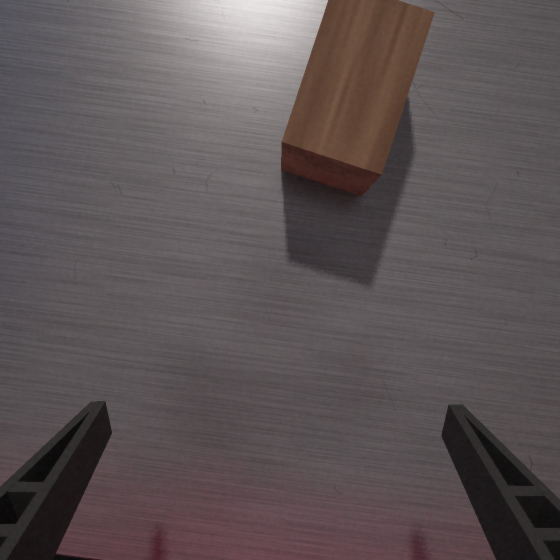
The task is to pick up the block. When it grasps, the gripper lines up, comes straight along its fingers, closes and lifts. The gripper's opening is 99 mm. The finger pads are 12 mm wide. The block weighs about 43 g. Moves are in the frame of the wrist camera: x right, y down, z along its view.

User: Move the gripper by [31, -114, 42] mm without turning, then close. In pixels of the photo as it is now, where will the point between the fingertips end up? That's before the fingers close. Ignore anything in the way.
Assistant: [354, 97]

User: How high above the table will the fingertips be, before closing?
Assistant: 11 mm

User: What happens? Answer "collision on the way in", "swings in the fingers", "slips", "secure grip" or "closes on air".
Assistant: secure grip

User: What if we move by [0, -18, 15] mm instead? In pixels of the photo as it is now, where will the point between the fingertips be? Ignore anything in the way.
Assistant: [277, 348]

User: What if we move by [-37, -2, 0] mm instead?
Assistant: [151, 412]

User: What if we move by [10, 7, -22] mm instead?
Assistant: [317, 476]

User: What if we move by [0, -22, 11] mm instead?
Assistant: [277, 338]
